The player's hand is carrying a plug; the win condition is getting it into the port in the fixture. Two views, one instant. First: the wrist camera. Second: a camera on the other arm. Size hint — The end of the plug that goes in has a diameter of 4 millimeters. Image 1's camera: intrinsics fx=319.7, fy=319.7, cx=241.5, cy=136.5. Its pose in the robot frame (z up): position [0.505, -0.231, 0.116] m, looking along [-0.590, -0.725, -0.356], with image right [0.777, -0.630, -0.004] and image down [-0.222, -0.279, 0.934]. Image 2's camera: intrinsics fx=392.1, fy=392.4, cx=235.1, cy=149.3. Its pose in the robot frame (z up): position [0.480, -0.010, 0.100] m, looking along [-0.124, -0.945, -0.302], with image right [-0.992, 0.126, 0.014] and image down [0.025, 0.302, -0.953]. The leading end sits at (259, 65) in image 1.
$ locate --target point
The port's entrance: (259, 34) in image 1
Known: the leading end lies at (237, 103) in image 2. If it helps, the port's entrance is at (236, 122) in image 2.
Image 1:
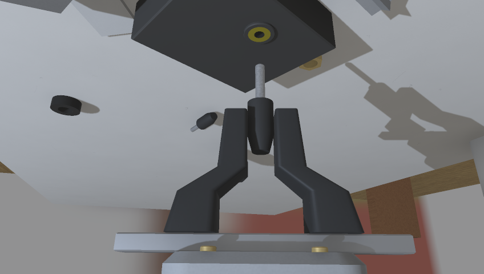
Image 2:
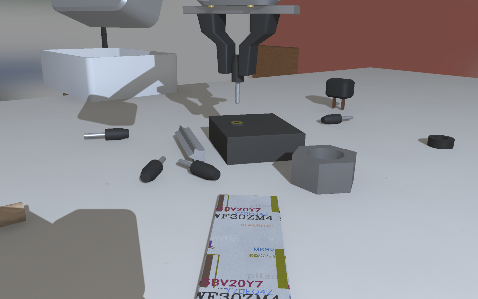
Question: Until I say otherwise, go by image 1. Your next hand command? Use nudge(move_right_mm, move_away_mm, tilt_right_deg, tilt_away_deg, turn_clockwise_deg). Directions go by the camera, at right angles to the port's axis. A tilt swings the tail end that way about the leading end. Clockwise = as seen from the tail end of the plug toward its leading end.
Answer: nudge(0.0, -0.1, 0, 0, 0)
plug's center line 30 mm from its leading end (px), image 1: (260, 130)
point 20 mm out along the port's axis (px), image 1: (260, 73)
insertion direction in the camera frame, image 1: [0.00, -0.93, 0.36]
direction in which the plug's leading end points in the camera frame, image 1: [0.01, -0.93, 0.36]
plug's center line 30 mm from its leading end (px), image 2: (238, 66)
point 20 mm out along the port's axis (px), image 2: (237, 98)
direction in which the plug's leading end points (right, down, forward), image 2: [-0.02, 0.95, 0.31]
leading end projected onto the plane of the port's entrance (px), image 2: (236, 122)
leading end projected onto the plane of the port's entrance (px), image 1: (259, 34)
